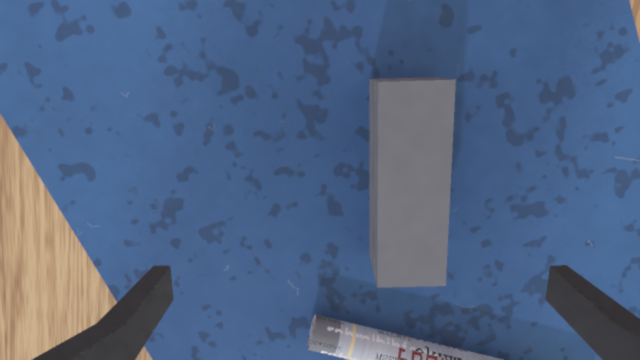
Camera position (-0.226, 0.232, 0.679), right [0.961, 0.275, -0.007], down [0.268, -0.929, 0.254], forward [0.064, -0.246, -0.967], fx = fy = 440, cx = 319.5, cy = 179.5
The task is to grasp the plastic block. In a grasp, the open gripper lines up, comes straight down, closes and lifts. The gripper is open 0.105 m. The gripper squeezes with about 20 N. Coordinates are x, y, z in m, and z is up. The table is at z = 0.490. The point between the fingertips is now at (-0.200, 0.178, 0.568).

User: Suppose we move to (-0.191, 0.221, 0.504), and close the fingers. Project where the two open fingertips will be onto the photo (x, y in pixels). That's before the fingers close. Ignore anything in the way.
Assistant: (268, 117) and (533, 116)

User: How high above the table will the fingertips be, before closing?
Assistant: 0.014 m

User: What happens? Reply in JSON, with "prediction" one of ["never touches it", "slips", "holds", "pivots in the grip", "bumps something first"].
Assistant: {"prediction": "holds"}

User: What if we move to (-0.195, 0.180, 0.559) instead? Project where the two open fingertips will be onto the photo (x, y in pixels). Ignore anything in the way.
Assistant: (197, 268) and (549, 267)

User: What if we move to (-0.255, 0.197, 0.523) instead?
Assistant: (70, 139) and (362, 138)

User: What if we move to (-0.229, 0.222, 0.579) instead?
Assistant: (67, 108) and (529, 106)
